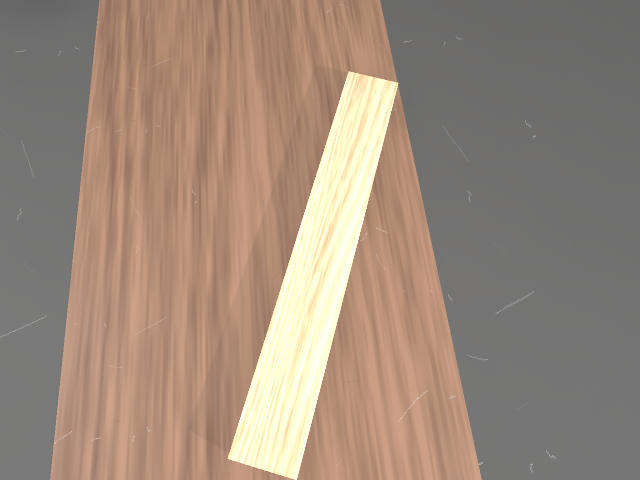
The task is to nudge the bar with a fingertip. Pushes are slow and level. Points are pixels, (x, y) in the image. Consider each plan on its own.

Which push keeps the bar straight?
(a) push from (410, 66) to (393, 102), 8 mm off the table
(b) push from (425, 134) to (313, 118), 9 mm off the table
(a)

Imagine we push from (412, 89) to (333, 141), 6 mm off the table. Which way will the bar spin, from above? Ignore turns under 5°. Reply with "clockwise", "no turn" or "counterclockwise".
counterclockwise

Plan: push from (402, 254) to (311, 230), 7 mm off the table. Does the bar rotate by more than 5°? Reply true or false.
true

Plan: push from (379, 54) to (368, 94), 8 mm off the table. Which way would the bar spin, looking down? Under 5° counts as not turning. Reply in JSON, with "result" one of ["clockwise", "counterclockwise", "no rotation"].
{"result": "no rotation"}

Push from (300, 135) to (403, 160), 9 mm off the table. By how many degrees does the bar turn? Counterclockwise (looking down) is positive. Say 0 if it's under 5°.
-23

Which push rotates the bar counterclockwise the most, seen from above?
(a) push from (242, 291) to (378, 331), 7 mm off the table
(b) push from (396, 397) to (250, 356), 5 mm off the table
(a)

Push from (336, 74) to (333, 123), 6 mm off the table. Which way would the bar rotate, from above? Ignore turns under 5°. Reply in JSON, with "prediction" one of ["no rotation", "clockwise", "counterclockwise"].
{"prediction": "no rotation"}

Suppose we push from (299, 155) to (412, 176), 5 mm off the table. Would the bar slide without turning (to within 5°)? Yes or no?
No

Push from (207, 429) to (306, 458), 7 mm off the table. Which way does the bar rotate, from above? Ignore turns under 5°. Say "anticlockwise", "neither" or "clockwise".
anticlockwise

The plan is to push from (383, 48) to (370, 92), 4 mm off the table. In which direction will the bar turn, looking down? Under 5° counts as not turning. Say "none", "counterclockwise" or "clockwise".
none
